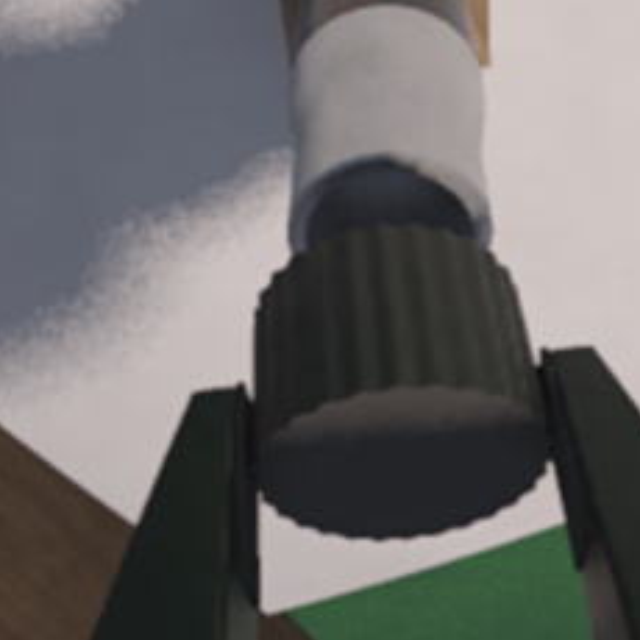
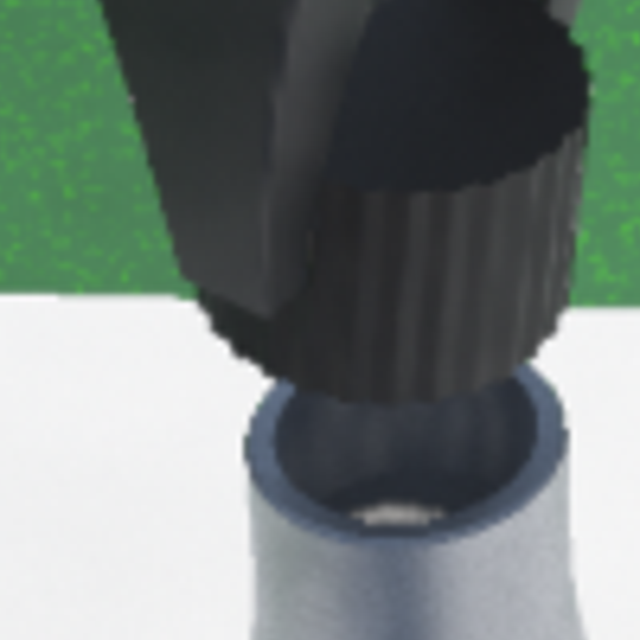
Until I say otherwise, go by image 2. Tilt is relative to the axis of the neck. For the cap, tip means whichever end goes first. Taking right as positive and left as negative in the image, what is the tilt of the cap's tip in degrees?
-6.3°
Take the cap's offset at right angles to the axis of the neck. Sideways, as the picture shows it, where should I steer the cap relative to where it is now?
Further right
